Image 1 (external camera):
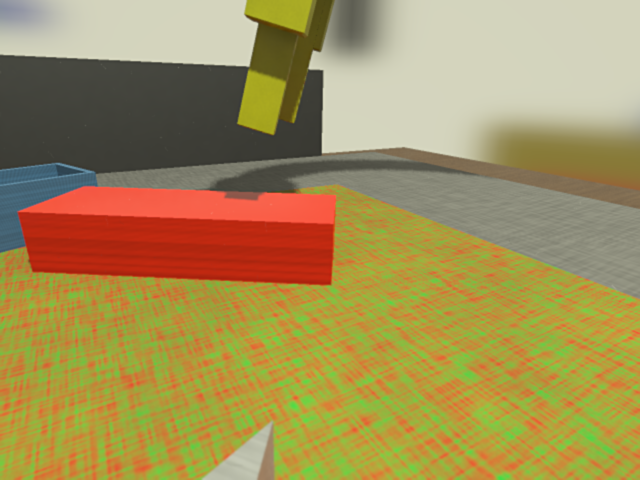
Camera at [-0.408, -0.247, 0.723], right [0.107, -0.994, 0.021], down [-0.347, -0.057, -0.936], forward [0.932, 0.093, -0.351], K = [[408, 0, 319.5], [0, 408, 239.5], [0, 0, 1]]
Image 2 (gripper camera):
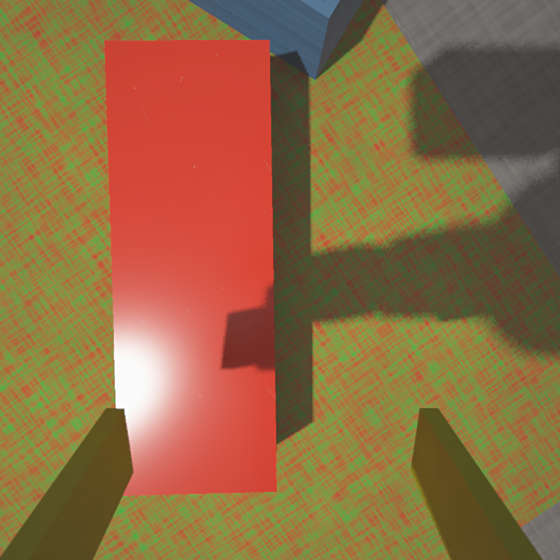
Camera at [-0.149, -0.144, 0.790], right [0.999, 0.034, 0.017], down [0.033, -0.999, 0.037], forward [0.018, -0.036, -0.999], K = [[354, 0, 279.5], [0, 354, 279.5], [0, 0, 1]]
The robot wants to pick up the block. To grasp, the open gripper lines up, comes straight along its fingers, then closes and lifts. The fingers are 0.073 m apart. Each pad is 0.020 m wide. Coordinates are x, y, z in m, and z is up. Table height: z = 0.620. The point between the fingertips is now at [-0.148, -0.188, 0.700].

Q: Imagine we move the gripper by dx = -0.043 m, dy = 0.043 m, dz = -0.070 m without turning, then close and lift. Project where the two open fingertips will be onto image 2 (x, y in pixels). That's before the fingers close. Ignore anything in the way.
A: [97, 266] and [261, 267]

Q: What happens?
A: A finger hits the block on the way in.
